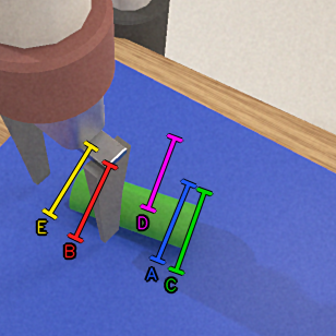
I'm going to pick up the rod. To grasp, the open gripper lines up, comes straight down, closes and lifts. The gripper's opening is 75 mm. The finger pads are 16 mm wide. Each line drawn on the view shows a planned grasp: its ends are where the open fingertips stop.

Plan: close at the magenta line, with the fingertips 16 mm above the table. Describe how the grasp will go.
A finger hits the rod on the way in.
